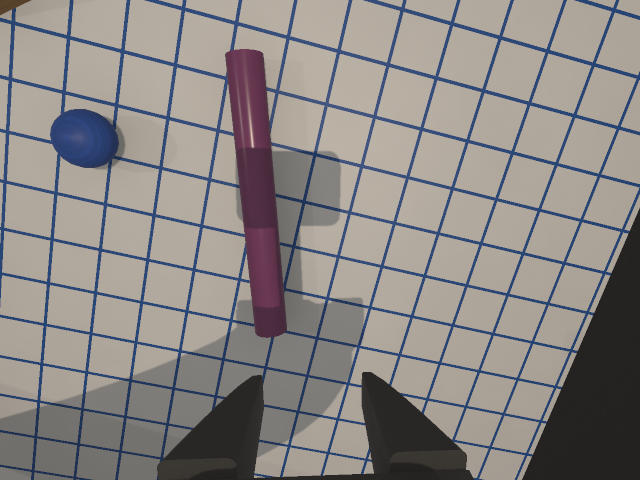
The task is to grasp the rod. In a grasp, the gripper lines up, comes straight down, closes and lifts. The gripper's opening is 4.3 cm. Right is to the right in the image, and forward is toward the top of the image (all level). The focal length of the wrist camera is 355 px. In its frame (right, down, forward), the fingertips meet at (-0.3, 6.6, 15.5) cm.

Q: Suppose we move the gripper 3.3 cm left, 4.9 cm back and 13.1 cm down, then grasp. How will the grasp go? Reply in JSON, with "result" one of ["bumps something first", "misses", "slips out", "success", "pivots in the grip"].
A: {"result": "misses"}

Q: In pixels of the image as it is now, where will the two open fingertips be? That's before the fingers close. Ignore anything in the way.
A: (245, 344) and (297, 342)

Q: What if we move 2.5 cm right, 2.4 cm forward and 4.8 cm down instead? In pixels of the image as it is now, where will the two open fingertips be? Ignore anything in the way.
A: (317, 298) and (394, 296)

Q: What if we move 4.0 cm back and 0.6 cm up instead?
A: (264, 479) and (361, 475)

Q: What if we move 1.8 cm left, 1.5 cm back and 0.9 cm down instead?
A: (228, 408) and (320, 406)

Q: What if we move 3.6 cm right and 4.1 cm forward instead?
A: (346, 302) and (449, 300)
